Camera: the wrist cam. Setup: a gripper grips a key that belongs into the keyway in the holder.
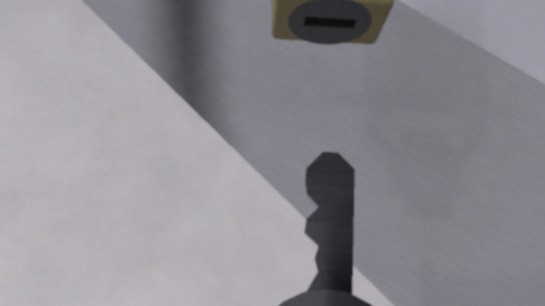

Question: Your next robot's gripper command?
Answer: Swing the key's rear end 3° right, pivoting on its tip. Turn it 9° clockwise, as seen from its rear end. Shift the key 0.001 m right and 0.003 m toward the camera. Then guide it straight in.
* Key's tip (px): (330, 154)
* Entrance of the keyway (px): (330, 22)
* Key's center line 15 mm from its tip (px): (328, 237)
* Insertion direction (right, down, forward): [-0.03, -0.99, 0.12]
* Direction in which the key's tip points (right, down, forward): [0.02, -0.99, 0.11]
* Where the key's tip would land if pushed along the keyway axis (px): (326, 33)
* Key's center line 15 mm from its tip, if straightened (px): (332, 236)
